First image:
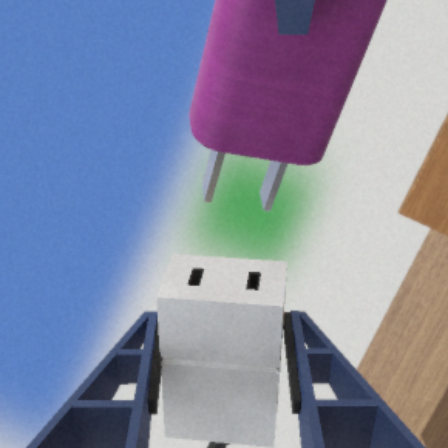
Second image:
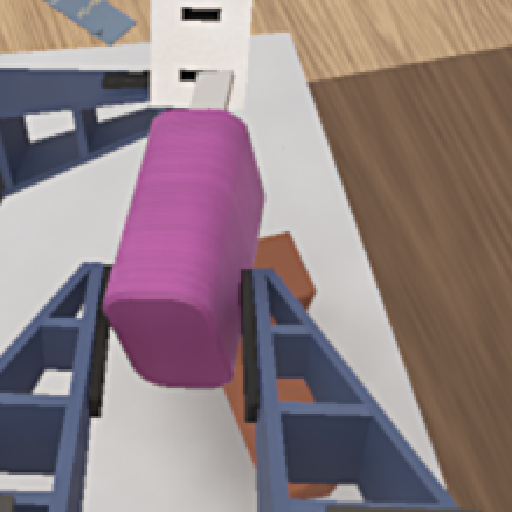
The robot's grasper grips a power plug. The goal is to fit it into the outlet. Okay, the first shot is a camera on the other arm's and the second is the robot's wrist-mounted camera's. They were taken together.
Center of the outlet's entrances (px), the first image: (224, 278)
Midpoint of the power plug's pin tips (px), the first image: (235, 198)
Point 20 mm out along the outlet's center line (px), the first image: (225, 193)
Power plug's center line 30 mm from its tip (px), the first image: (278, 64)
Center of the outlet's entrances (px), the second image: (199, 46)
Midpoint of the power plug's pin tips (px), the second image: (224, 99)
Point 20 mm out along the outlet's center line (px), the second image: (199, 99)
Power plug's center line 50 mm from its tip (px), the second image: (172, 331)
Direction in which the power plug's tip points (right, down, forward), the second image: [0.19, -0.82, 0.54]
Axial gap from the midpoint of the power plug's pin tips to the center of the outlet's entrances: 17 mm
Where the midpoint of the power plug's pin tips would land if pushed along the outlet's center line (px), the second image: (222, 54)
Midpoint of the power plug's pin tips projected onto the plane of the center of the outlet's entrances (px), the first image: (234, 268)

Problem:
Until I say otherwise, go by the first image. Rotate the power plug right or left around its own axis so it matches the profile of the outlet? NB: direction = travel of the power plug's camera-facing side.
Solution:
Left

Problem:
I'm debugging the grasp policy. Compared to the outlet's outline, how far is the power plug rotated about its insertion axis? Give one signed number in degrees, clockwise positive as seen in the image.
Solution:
-14°

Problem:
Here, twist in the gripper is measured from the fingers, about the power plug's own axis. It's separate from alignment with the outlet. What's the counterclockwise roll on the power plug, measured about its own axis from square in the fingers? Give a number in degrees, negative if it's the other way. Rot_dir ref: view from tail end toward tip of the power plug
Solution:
15

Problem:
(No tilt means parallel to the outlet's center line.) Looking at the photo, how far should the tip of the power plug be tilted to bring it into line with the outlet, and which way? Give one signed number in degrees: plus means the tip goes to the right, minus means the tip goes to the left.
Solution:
14°

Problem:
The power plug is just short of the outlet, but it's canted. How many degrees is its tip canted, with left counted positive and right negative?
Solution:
+14°

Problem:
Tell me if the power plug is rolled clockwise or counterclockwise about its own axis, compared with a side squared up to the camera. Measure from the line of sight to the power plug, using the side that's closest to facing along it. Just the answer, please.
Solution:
Counterclockwise

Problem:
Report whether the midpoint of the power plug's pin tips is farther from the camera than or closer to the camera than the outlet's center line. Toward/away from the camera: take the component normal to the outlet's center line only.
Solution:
Farther

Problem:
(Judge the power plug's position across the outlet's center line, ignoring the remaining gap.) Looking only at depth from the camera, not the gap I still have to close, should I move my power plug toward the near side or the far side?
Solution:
Toward the near side.

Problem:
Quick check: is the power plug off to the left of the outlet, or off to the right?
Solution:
It's off to the right.

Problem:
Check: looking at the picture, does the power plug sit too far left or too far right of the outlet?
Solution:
Too far right

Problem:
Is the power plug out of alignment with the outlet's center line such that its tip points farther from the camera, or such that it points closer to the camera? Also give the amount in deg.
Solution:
Farther, 11°

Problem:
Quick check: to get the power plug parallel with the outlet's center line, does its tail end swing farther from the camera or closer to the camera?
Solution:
Farther

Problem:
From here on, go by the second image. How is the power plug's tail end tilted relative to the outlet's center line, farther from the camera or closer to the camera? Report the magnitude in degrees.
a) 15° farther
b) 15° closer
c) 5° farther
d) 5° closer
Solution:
a

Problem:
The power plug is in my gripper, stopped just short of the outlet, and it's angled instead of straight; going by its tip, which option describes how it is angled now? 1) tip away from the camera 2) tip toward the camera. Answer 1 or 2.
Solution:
2
